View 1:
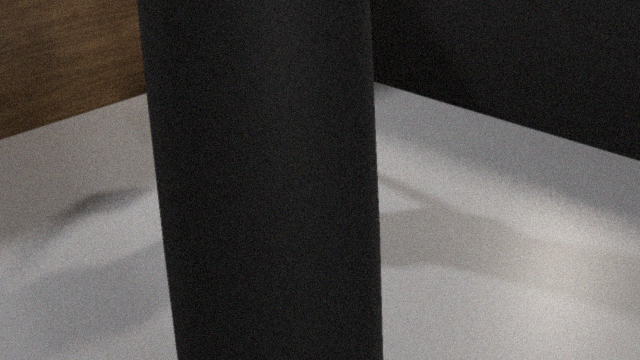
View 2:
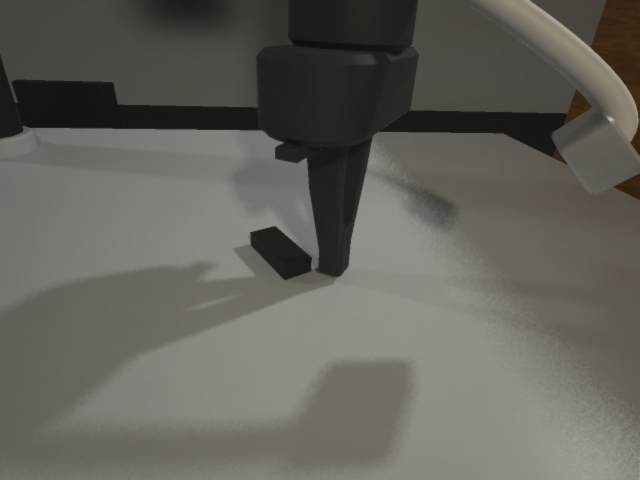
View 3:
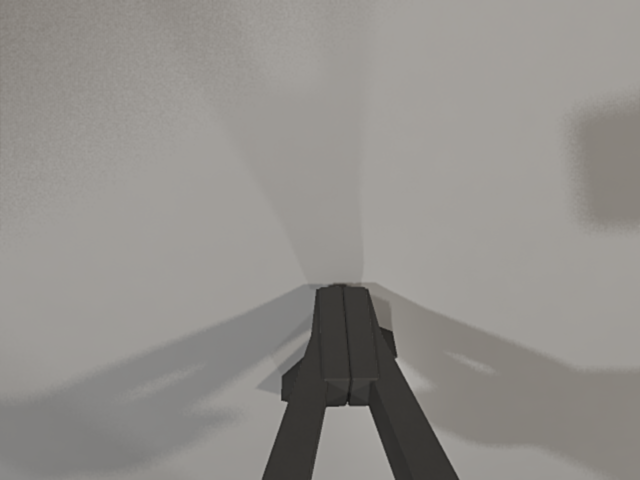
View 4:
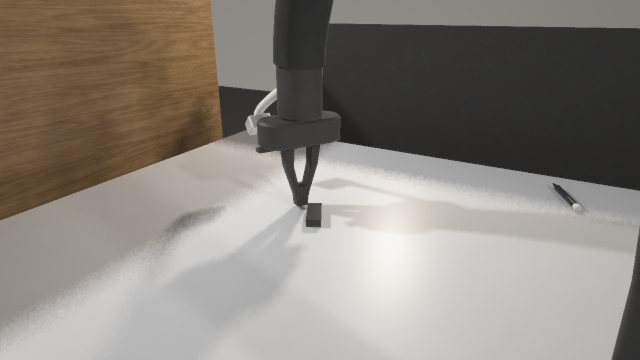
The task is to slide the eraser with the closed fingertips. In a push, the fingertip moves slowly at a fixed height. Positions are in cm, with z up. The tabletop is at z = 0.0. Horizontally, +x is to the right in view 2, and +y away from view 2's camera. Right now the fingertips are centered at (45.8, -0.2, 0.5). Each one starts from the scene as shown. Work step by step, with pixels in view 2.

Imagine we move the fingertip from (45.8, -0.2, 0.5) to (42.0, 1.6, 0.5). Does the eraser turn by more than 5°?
Center of mass: (279, 251)
Path: (333, 268) to (280, 252)
The line of the push goes through the center of mass.
The fingertip meets that side 59° from head-on, so it slides along it, and the force ends up left of the center of mass.
That turns it clockwise.
Answer: Yes

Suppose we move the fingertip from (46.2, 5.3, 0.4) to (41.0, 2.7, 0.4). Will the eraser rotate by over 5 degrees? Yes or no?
Center of mass: (279, 251)
Path: (336, 231) to (269, 245)
Looking along the push, its line passes 1.3 cm right of the center of mass.
Pushing on the right turns it counterclockwise.
Answer: Yes
